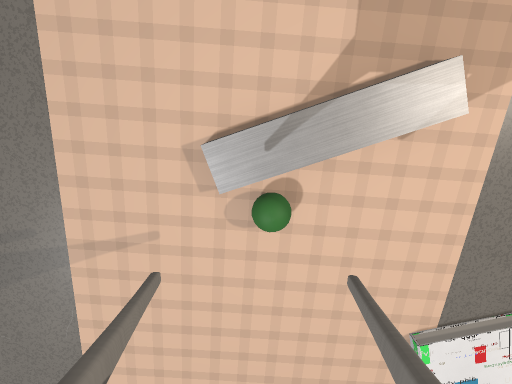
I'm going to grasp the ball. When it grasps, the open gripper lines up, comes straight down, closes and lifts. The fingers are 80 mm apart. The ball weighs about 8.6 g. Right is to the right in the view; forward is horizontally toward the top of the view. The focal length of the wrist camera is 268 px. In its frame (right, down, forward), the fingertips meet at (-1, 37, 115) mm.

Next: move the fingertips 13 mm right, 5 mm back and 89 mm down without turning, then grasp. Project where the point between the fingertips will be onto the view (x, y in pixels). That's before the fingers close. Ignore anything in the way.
(272, 214)

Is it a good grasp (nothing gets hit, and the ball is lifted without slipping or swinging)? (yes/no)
yes

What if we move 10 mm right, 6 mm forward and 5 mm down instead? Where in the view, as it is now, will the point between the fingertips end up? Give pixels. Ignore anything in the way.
(277, 260)

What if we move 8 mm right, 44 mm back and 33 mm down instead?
(268, 309)

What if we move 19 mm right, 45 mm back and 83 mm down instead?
(279, 265)

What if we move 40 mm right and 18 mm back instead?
(344, 314)

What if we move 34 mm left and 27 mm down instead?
(190, 248)

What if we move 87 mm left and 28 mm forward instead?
(37, 217)

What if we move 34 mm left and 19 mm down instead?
(185, 256)
